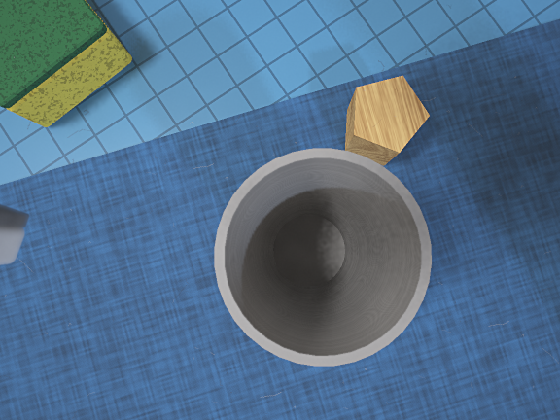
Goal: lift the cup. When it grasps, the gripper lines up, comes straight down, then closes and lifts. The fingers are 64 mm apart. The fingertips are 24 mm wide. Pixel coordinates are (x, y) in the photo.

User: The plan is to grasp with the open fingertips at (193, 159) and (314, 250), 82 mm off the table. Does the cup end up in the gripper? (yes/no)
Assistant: yes
